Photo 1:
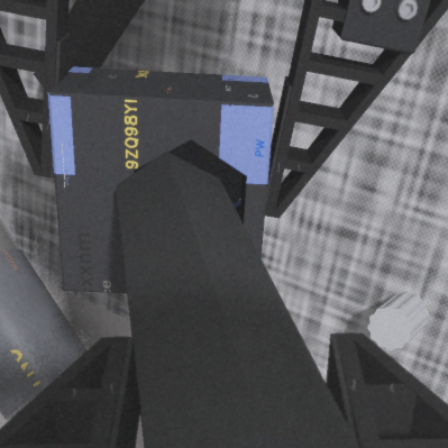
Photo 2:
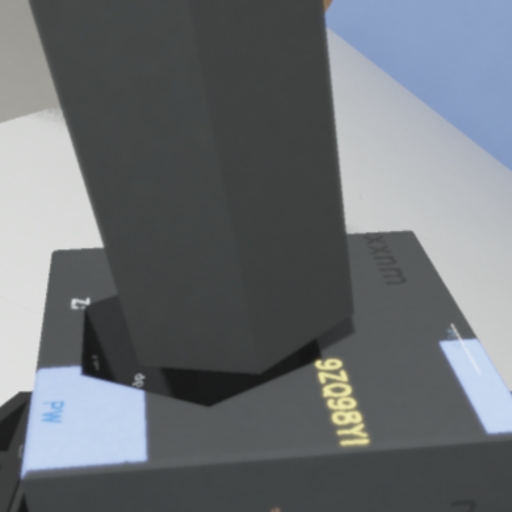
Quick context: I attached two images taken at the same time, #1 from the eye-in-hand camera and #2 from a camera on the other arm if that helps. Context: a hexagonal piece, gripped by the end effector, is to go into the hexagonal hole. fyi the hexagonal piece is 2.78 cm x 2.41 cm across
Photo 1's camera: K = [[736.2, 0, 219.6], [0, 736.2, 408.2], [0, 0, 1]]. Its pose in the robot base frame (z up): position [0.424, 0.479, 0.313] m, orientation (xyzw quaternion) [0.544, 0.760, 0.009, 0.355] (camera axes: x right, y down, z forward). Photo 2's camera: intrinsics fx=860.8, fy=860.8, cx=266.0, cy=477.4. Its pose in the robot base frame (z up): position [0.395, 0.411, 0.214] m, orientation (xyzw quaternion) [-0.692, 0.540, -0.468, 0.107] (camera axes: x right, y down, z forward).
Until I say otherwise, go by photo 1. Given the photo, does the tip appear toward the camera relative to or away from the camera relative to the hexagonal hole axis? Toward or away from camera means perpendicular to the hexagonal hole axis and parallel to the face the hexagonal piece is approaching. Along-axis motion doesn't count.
Away
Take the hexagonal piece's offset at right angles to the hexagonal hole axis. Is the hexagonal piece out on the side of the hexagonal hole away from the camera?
Yes
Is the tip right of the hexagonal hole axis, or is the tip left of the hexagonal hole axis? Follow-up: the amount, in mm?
Left, 4 mm
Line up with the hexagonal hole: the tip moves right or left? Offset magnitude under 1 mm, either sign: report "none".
Right
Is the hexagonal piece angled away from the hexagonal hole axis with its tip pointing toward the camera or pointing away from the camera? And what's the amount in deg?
Away, 1.9°
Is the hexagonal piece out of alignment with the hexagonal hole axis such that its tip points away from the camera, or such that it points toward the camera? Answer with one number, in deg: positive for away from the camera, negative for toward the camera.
1.9
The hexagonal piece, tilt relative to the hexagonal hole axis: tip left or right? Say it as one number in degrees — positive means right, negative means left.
-8.8
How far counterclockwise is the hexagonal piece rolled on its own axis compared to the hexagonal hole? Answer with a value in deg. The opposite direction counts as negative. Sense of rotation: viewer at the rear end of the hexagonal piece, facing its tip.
4.0
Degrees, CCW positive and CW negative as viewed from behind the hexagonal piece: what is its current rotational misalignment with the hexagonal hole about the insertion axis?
4.0°
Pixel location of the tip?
(169, 211)
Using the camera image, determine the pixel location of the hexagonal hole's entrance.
(189, 205)
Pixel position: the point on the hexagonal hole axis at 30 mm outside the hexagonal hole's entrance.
(183, 253)
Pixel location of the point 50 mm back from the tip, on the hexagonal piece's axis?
(196, 302)
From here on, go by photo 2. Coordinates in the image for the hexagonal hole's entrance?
(198, 330)
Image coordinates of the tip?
(236, 307)
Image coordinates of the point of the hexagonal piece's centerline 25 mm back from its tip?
(190, 82)
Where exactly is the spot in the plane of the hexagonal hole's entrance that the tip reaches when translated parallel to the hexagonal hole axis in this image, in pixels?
(237, 323)
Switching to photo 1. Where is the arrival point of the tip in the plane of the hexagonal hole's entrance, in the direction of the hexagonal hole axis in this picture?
(170, 208)
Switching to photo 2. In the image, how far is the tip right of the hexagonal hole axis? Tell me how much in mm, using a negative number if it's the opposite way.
4
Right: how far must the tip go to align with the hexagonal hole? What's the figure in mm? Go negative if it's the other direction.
-4
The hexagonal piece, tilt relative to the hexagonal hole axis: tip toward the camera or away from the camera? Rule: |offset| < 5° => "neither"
neither
